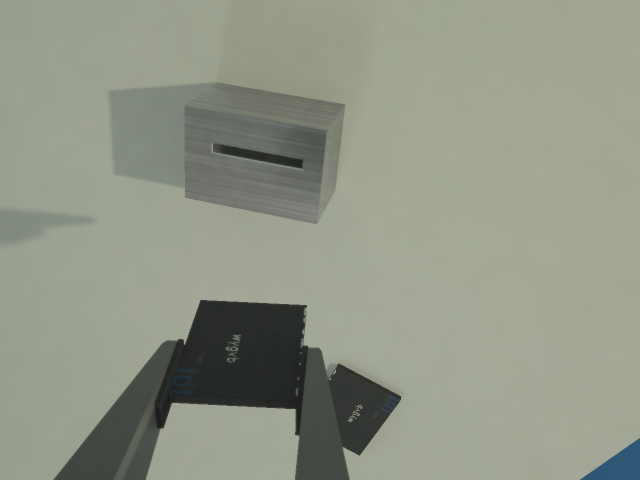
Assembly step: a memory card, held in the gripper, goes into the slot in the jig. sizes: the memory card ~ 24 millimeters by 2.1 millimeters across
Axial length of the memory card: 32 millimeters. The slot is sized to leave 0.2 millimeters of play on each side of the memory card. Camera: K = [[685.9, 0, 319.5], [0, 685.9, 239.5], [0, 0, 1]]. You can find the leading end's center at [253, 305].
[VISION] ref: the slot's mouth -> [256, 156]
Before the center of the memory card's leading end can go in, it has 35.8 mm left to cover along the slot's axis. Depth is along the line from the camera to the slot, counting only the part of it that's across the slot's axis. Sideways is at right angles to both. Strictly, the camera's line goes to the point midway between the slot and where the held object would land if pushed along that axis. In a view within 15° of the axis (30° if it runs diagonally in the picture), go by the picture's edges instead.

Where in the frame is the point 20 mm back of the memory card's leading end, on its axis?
[241, 361]

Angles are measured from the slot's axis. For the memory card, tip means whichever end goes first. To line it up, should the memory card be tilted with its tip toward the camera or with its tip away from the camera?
Tilt it 7° with its tip toward the camera.

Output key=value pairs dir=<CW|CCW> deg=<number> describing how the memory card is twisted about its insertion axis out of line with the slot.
dir=CCW deg=4

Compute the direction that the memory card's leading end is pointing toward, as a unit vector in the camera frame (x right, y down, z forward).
[0.04, -0.47, 0.88]

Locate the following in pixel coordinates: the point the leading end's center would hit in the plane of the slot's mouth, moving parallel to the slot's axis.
[296, 233]

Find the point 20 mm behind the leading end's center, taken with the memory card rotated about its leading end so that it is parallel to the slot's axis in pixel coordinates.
[221, 360]

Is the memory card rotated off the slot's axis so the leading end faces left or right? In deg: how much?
9 degrees left

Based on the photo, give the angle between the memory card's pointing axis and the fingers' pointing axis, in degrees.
0

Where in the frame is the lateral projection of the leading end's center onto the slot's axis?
[204, 216]

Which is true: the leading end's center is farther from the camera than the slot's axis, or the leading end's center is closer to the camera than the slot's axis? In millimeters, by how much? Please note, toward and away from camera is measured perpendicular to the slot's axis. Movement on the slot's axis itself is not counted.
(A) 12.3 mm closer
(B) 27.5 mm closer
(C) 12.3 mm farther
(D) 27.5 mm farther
C

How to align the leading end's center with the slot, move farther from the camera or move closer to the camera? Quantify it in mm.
12.3 mm closer

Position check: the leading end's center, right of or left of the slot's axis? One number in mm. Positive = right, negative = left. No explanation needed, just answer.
20.1

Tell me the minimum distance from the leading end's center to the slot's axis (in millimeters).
23.6
